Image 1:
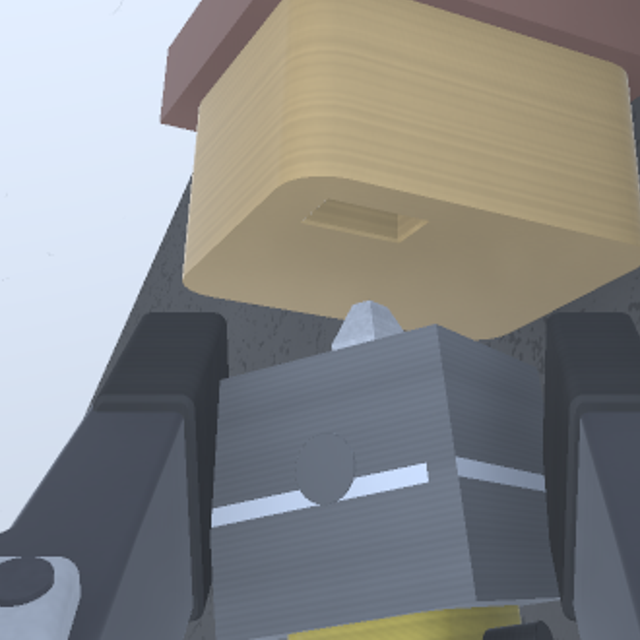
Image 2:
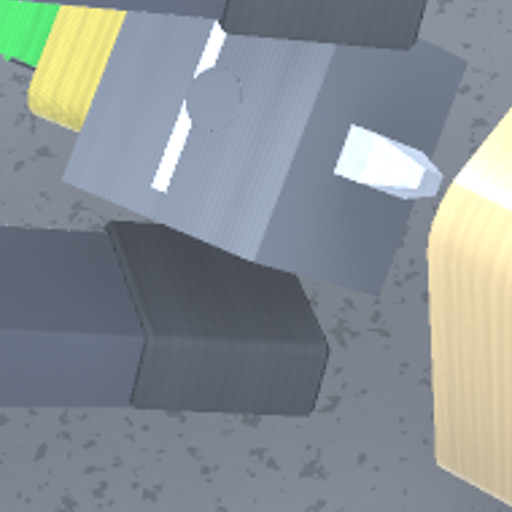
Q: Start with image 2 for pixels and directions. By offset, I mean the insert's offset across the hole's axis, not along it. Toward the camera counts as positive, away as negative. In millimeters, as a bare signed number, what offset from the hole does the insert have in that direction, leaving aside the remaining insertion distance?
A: -4

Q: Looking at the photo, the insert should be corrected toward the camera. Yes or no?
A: Yes

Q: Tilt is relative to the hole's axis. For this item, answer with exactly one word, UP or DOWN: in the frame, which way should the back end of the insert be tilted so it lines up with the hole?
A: UP

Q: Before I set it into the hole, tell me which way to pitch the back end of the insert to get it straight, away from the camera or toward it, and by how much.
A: Toward the camera by 7°

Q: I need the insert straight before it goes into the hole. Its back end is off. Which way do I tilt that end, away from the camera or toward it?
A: Toward the camera.

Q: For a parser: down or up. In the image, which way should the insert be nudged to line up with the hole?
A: down

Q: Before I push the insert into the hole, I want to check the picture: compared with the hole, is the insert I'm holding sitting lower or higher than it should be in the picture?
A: higher
